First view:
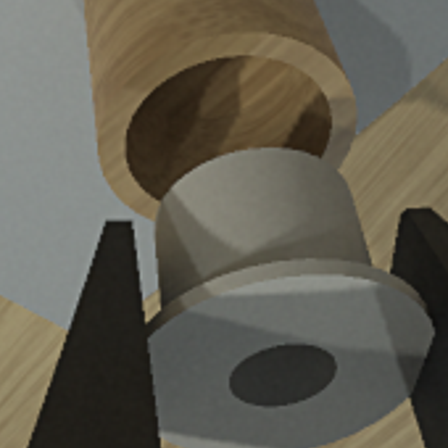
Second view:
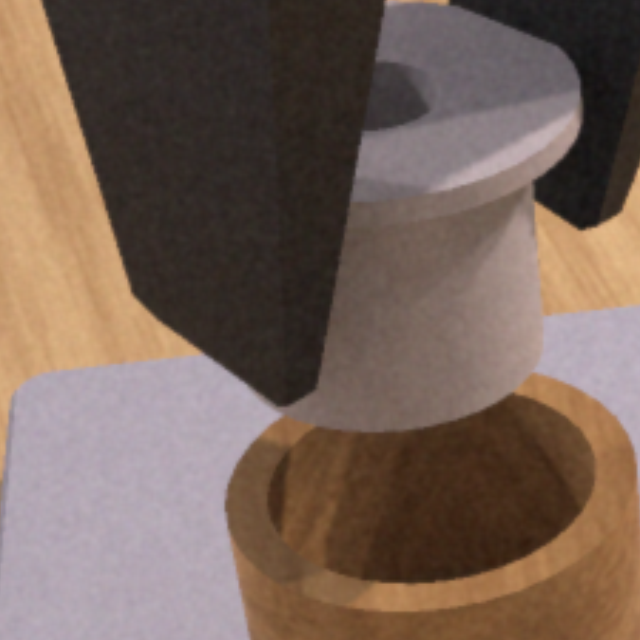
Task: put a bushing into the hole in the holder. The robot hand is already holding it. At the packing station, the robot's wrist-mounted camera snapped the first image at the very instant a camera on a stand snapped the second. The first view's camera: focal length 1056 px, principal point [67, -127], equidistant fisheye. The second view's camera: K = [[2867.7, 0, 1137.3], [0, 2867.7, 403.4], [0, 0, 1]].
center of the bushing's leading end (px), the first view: [254, 222]
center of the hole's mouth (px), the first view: [229, 140]
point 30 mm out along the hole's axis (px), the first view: [276, 330]
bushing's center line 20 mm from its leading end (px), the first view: [280, 361]
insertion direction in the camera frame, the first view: [-0.04, -0.44, 0.89]
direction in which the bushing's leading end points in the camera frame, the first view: [0.00, -0.45, 0.89]
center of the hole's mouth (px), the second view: [433, 480]
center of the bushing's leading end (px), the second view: [393, 347]
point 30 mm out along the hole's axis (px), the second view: [388, 159]
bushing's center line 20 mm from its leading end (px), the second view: [368, 119]
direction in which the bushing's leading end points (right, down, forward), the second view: [-0.05, 0.83, 0.56]
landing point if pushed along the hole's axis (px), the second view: [412, 479]
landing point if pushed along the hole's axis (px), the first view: [235, 148]
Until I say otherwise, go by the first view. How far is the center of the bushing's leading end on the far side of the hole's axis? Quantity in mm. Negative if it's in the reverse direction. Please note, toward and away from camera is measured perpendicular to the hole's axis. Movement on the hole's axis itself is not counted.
1.6
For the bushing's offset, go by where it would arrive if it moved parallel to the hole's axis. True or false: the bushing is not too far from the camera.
False
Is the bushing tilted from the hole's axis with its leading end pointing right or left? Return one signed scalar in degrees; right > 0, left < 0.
2
